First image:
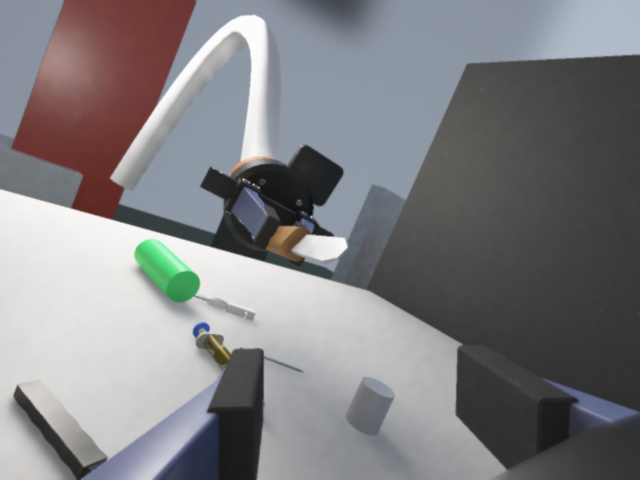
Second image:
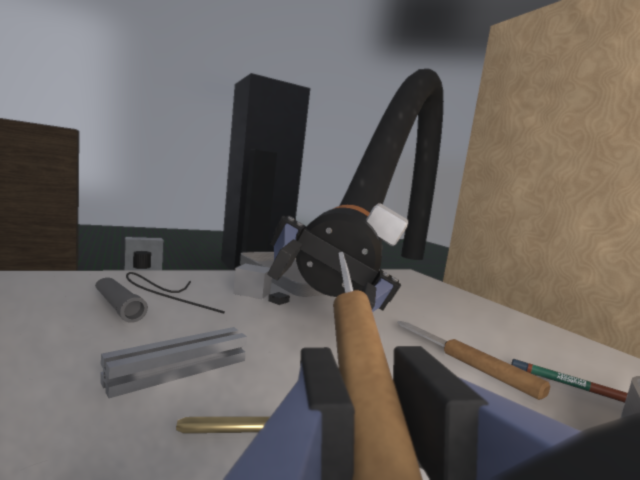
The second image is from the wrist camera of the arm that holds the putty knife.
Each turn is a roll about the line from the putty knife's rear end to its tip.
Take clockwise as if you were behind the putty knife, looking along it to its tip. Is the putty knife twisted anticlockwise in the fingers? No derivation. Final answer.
Yes
